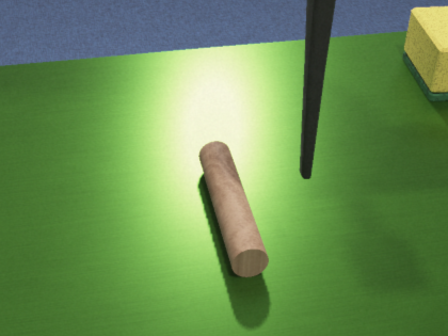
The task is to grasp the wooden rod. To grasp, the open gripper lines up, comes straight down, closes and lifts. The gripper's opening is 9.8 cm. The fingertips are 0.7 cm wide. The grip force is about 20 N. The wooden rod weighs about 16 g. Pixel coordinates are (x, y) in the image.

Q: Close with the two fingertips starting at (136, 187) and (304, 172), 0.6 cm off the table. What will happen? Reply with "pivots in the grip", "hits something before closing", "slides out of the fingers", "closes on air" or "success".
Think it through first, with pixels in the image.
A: Way in: clear.
The fingers overlap it by 1.3 cm from their tips.
Width at the pads: 1.8 cm
Once gripped, the pads press on it head-on.
Weight: about 16 g
Center of mass: (230, 204), 2.8 cm horizontally from the middle of where it's gripped
The pads can hold that.
Answer: success
